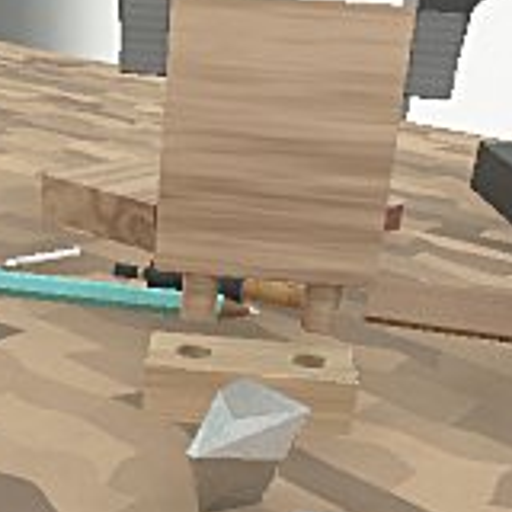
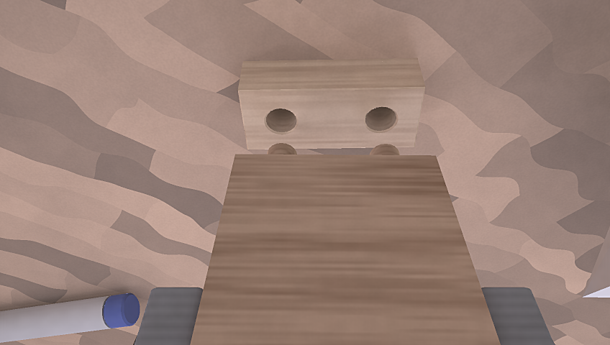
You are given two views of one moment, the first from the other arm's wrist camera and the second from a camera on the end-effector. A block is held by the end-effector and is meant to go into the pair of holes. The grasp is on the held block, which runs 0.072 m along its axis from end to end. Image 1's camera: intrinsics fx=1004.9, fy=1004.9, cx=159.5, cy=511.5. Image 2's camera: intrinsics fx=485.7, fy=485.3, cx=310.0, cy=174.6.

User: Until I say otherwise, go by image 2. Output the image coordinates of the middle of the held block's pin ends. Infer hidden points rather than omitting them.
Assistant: (333, 154)
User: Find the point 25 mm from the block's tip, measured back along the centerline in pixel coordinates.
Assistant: (335, 211)
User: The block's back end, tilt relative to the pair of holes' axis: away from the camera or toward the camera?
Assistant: Toward
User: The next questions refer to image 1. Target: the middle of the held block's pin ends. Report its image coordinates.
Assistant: (257, 325)
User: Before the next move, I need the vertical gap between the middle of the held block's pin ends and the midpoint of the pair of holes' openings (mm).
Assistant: 9.8
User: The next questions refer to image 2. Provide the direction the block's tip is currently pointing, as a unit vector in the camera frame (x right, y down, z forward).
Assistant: [0.01, -0.60, 0.80]
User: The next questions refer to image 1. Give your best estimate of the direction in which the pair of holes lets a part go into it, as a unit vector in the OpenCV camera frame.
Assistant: [-0.06, 0.85, 0.52]
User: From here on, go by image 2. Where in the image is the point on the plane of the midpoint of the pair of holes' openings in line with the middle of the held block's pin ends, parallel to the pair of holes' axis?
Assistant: (332, 132)
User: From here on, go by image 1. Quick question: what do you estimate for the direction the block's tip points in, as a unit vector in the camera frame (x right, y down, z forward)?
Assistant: [-0.07, 0.92, 0.37]
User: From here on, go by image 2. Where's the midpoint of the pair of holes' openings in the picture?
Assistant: (331, 120)
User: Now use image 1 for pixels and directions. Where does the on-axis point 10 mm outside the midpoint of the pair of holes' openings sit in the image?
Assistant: (255, 317)
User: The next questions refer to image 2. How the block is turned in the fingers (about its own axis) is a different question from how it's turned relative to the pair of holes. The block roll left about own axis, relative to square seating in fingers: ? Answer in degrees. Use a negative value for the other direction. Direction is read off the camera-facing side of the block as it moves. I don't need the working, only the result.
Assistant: -0.1
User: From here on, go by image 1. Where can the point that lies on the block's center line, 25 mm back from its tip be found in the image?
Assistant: (268, 220)
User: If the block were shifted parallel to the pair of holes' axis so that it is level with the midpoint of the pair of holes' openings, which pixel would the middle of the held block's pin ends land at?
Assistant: (253, 362)
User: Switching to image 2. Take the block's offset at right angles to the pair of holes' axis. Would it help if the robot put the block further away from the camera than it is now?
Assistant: No
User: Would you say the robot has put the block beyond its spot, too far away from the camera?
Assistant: Yes
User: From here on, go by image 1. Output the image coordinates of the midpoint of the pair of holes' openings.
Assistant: (251, 355)
